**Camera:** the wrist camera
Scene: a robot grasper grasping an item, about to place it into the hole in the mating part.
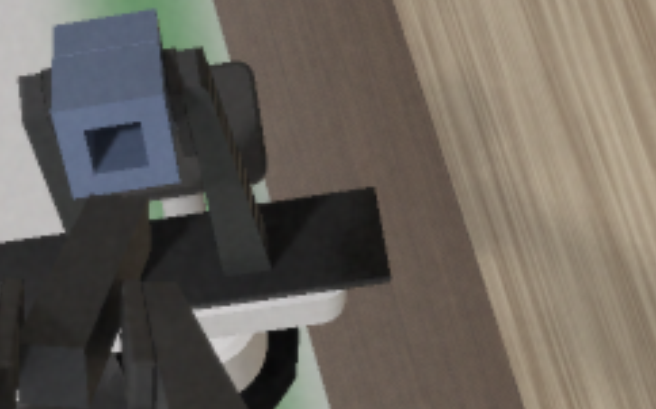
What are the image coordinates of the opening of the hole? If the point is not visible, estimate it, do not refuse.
(116, 148)
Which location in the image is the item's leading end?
(120, 222)
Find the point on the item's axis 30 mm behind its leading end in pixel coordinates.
(66, 341)
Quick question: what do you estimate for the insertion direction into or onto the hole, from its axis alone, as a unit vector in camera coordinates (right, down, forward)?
[-0.02, -0.66, 0.75]
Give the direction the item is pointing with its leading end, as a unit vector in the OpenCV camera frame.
[0.22, -0.47, 0.85]
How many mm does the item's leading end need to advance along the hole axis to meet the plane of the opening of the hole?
26 mm
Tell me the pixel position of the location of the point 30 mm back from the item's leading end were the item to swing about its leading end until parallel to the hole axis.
(127, 387)
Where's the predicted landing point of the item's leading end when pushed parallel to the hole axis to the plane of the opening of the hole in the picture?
(116, 110)
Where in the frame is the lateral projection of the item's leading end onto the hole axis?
(121, 260)
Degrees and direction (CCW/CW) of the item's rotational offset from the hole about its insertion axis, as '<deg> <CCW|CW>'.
6 CW
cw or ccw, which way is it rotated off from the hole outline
cw
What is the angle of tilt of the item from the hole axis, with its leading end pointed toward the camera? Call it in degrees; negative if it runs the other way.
-13
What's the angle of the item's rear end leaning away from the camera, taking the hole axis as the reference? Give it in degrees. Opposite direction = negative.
-13
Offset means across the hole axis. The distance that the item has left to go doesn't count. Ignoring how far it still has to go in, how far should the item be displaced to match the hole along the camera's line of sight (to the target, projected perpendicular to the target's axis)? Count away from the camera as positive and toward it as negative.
+7 mm
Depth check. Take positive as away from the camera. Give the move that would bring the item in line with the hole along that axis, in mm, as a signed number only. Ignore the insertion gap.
+7
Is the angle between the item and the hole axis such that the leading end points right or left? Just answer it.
Right
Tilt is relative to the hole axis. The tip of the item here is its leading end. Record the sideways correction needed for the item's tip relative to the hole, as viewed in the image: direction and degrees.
Left, 13°
